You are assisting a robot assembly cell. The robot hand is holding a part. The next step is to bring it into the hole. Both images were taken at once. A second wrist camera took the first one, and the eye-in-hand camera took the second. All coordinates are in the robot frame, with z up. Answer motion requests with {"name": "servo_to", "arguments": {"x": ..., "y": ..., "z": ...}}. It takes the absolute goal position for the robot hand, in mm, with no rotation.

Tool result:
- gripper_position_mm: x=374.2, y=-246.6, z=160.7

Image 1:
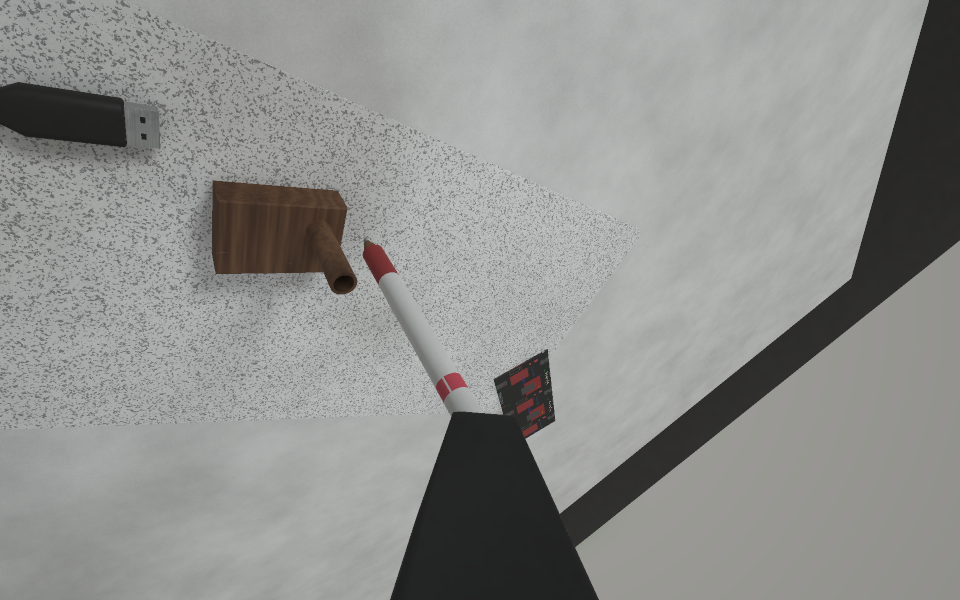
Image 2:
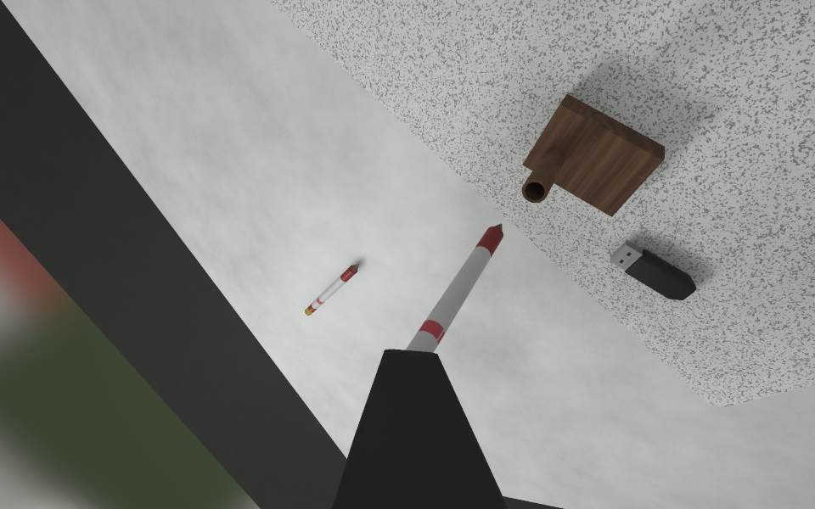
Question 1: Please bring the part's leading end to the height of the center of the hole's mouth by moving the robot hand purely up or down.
{"name": "servo_to", "arguments": {"x": 374.2, "y": -246.6, "z": 159.0}}
